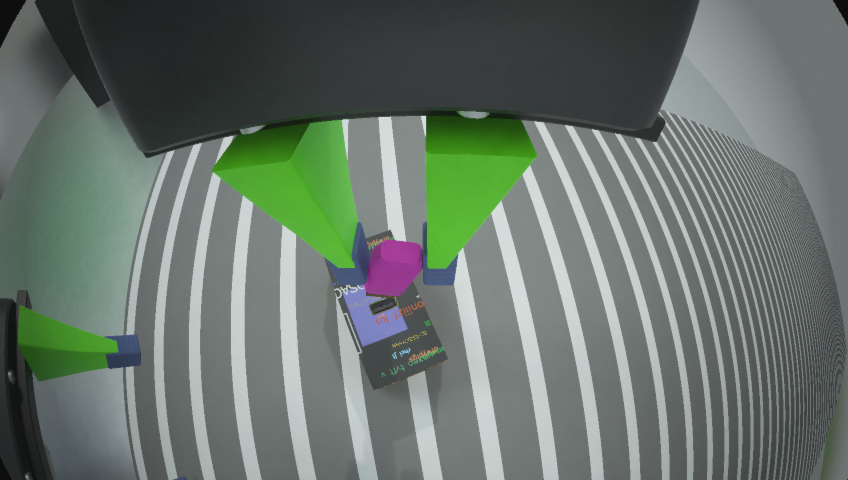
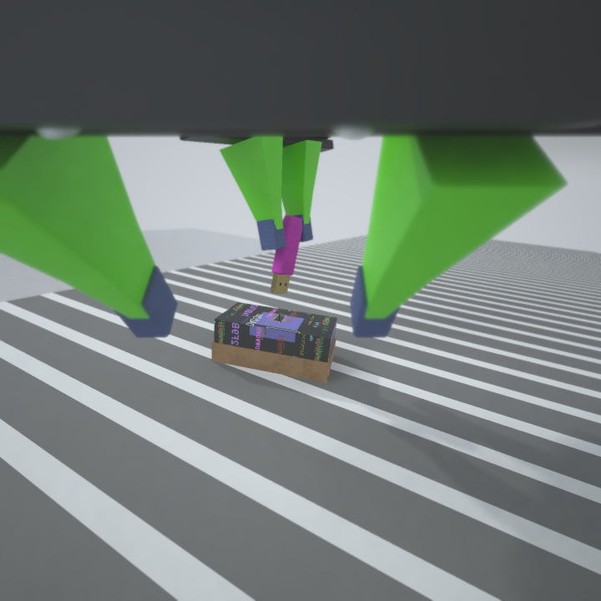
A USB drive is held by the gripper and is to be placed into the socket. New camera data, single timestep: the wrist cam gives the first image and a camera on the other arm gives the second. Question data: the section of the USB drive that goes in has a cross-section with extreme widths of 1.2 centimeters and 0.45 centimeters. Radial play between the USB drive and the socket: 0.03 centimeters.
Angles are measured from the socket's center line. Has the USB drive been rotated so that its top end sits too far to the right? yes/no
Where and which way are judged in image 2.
yes

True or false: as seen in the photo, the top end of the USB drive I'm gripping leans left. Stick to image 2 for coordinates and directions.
False

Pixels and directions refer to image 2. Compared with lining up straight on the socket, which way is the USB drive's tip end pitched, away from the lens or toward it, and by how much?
Toward the lens, 7°

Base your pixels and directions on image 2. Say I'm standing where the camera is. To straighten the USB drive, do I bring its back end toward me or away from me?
Toward

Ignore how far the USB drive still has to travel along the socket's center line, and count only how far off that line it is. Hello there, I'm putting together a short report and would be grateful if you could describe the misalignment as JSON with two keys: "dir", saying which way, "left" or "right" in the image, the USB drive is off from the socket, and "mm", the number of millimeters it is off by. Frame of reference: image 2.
{"dir": "left", "mm": 2}

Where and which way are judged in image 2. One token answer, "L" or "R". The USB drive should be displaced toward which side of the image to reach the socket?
R
